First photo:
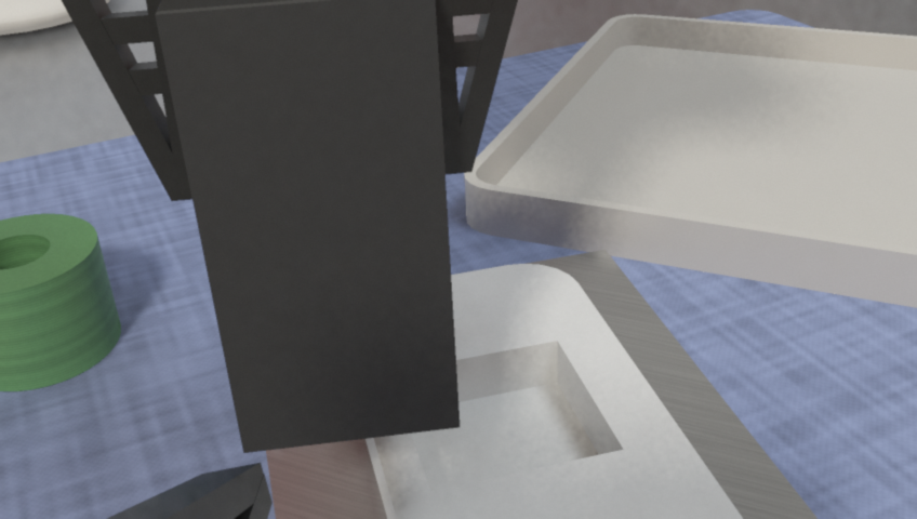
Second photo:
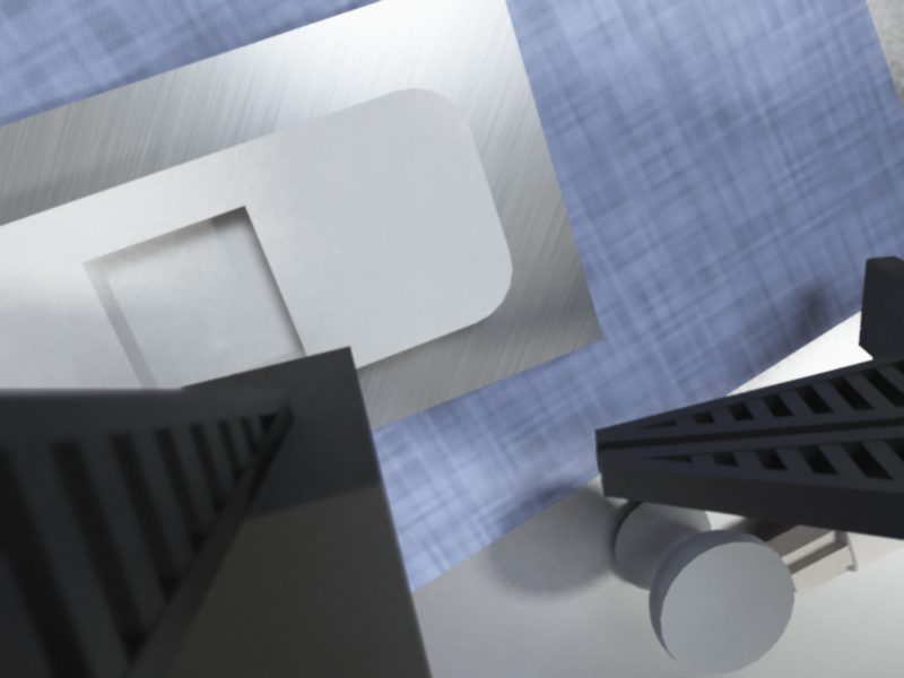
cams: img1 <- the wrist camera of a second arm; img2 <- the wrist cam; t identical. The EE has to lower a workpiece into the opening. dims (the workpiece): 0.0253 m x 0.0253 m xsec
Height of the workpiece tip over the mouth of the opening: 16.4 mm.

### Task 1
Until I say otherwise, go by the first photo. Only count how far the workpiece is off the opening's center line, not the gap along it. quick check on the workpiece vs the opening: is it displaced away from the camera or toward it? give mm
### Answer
toward the camera, 11.3 mm
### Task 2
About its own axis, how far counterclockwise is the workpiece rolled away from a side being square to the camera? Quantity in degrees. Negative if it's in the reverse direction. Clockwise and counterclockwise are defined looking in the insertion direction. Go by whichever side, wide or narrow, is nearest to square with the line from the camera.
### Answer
-2.4
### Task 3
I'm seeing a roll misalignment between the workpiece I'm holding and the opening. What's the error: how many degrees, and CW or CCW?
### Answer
7.4° CW
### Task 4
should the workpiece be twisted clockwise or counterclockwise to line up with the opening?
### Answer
counterclockwise
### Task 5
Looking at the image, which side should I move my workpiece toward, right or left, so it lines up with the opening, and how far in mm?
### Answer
Right, 20.1 mm
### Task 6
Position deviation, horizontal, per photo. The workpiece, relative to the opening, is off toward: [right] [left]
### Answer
Left
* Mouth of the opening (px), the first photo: (500, 408)
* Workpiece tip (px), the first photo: (349, 376)
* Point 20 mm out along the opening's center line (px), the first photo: (496, 293)
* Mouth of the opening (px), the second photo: (199, 311)
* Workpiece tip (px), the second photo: (288, 442)
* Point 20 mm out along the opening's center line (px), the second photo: (177, 335)
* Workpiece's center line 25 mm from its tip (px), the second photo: (282, 514)
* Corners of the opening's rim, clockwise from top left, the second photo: (81, 262), (245, 205), (307, 355), (154, 413)
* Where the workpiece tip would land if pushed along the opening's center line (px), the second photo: (291, 410)
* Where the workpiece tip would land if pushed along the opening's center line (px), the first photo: (361, 473)
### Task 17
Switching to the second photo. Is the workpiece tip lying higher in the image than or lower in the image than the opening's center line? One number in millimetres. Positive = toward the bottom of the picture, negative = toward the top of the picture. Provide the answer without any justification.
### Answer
18.2
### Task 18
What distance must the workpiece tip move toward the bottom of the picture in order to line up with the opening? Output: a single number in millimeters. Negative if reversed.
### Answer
-18.2
